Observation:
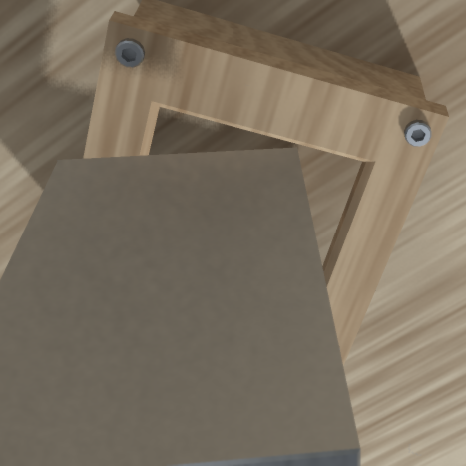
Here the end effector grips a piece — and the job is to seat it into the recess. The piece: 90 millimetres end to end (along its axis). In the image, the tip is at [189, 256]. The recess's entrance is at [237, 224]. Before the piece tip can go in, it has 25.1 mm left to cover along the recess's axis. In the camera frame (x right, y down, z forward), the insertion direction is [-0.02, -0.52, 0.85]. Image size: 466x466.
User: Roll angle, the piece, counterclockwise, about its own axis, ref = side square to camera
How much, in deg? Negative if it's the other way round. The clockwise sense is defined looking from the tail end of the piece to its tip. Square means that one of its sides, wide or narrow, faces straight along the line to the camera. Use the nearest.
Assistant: 9
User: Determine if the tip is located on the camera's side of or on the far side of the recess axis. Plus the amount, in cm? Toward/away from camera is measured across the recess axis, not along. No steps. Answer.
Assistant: Camera's side, 0.68 cm
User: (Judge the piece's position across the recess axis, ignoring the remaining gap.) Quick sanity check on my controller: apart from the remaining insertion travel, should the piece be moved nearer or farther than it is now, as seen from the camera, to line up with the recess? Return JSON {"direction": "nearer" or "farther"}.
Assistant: {"direction": "farther"}
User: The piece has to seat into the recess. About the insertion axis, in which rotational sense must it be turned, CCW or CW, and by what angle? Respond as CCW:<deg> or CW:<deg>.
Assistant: CW:18
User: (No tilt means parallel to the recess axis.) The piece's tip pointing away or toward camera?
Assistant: away
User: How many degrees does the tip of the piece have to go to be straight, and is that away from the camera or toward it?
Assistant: 8°, toward the camera
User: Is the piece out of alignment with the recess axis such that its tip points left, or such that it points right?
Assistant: Left
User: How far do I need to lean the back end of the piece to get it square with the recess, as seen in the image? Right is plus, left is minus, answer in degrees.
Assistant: -4°
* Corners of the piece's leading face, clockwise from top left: [58, 158], [297, 146], [303, 342], [89, 358]
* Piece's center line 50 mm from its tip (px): [176, 409]
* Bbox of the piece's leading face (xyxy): [58, 146, 303, 358]
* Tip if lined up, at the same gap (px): [228, 289]
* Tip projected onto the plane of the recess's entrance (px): [202, 193]
